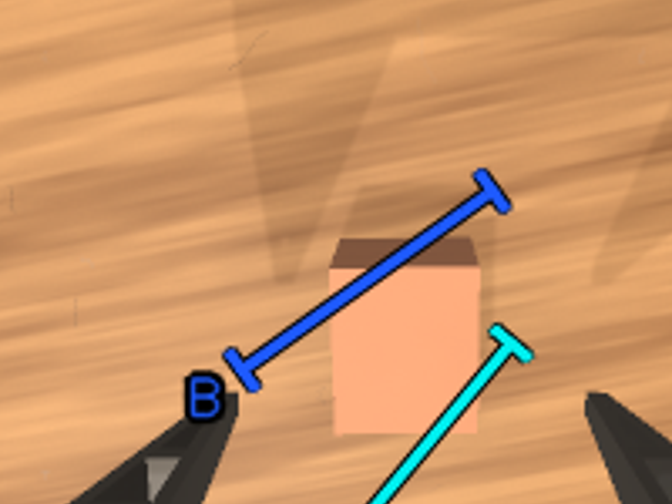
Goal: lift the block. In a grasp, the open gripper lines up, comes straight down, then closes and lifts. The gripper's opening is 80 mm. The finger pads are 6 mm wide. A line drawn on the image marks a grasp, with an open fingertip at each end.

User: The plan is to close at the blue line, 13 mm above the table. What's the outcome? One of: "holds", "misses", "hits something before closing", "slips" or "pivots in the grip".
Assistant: slips
